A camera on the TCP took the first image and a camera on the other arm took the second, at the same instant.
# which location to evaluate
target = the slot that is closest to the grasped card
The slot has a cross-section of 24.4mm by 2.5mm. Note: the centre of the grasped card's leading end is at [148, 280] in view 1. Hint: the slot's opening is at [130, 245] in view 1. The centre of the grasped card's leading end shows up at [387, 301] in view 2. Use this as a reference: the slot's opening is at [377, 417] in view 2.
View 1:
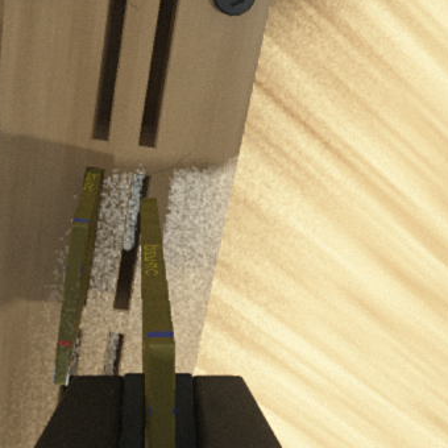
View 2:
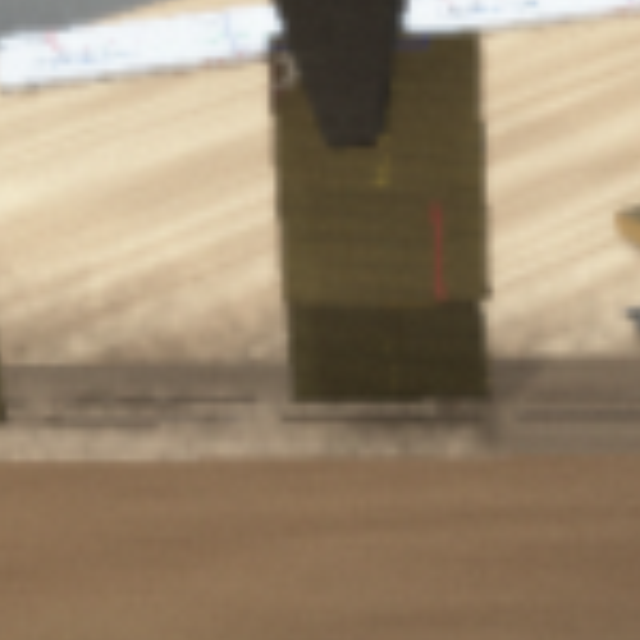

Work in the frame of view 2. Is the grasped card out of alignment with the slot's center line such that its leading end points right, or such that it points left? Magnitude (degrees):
Left, 2.0°

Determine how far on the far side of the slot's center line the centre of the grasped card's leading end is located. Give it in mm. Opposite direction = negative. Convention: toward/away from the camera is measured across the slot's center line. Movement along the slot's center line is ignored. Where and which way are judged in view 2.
-3.4

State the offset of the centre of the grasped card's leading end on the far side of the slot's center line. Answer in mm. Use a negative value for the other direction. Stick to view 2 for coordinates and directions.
-3.4

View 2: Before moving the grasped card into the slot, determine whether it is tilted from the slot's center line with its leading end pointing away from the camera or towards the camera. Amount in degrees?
Away, 2.9°

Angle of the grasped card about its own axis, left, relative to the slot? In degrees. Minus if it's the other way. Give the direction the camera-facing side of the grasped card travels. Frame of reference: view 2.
-8.8

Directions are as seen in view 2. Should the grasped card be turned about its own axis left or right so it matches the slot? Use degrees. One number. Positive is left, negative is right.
8.8

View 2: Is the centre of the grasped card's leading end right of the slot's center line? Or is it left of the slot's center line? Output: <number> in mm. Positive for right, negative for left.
2.3

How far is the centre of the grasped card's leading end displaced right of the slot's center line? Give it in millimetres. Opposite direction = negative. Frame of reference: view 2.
2.3

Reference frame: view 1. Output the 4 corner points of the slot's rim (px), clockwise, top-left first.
[133, 174], [149, 176], [127, 311], [112, 309]

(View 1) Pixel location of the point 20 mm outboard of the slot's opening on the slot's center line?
[124, 320]

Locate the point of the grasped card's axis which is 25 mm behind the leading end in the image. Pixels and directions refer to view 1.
[157, 412]

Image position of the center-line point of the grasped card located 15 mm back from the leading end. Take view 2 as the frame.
[380, 176]

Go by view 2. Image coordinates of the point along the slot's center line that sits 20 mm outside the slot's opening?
[362, 253]

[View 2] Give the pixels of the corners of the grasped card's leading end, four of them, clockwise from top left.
[284, 300], [491, 296], [490, 301], [282, 306]

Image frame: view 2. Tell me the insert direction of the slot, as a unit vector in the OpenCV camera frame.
[0.06, 0.97, 0.24]

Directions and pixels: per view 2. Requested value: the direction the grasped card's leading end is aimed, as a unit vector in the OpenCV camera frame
[0.02, 0.96, 0.28]

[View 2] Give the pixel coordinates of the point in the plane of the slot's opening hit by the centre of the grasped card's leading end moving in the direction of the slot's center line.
[398, 424]

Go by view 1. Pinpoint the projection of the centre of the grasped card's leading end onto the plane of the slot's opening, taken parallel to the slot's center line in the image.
[149, 230]

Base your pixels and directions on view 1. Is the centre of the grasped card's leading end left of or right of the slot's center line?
Right

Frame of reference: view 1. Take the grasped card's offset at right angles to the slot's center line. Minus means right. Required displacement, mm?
3.0 mm
